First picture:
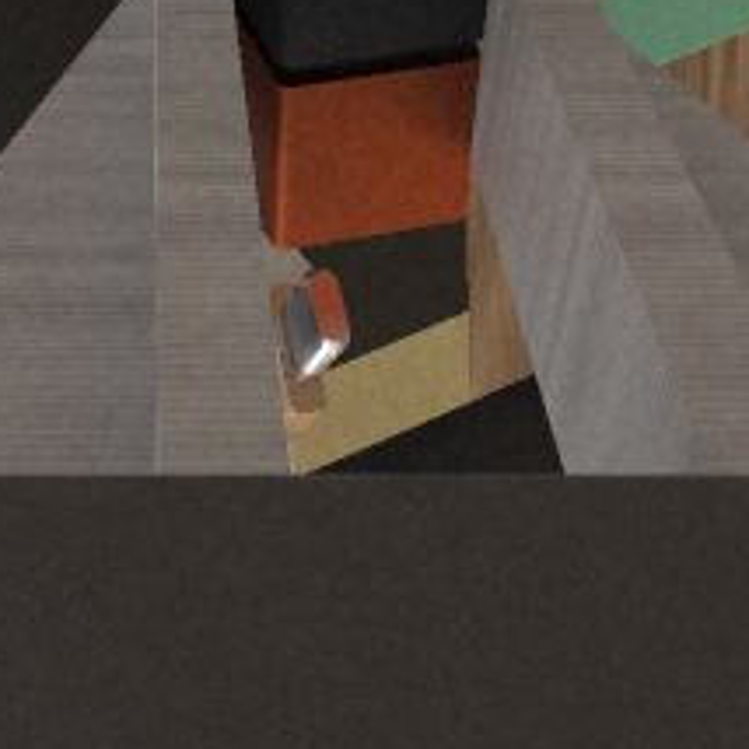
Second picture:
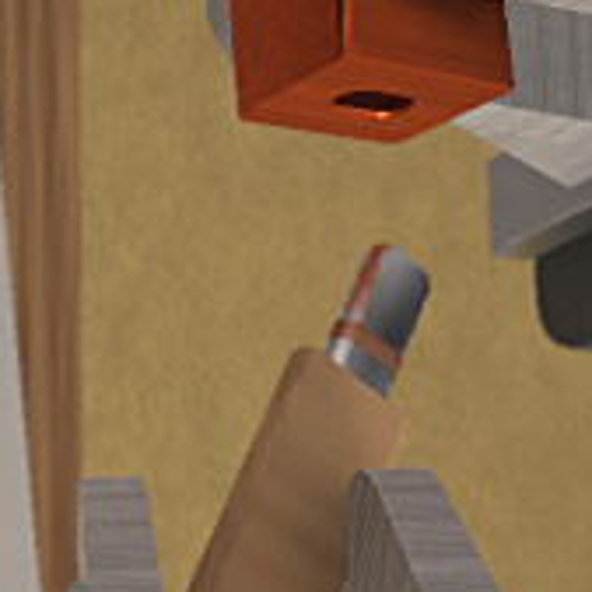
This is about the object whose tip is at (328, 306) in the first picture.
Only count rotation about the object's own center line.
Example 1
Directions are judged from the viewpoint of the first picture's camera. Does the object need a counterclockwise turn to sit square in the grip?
No

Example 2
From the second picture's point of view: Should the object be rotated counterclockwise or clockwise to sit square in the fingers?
Counterclockwise

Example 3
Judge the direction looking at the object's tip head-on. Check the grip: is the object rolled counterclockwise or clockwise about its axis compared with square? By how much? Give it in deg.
31 degrees counterclockwise
